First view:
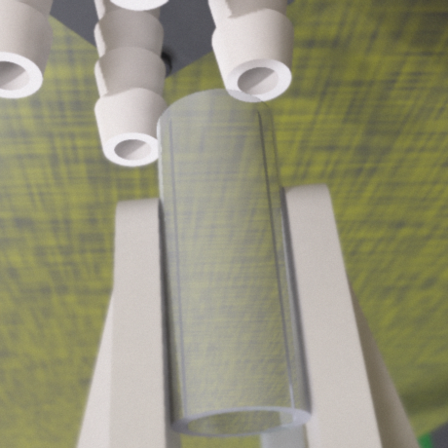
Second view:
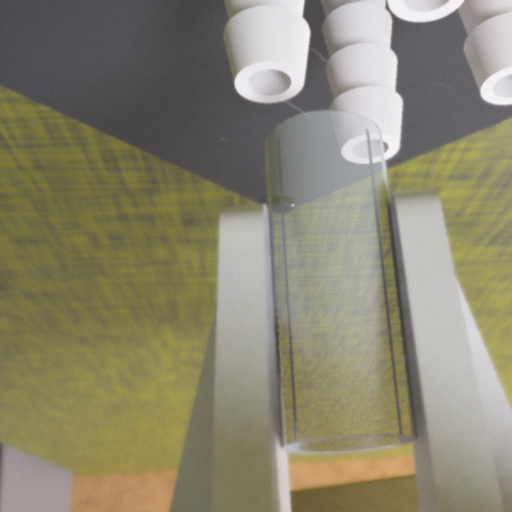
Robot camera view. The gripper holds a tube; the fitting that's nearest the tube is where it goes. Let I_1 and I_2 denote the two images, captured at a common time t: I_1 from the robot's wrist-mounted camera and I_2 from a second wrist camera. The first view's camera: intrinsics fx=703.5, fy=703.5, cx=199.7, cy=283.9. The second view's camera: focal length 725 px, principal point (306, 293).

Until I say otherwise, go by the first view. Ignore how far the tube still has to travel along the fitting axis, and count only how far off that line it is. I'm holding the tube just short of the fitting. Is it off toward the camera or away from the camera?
It's off toward the camera.
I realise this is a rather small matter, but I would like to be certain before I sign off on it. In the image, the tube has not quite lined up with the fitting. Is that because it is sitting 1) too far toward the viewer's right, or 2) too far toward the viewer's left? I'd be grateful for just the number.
2
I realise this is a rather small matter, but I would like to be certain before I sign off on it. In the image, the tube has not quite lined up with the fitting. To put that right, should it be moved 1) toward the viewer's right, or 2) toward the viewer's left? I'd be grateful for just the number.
1
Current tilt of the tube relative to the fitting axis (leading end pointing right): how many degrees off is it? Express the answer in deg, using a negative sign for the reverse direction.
0
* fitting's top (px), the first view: (258, 81)
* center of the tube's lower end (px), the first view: (215, 125)
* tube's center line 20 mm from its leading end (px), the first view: (228, 283)
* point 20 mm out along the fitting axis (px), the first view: (275, 226)
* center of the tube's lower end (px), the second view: (323, 141)
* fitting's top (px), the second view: (269, 82)
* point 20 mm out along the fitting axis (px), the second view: (278, 240)
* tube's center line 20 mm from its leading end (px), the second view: (337, 305)
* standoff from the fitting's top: 7.3 mm
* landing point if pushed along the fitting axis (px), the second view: (318, 88)
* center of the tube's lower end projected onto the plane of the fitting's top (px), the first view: (210, 75)
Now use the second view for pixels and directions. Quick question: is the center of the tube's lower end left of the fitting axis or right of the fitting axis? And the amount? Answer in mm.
right, 5.7 mm
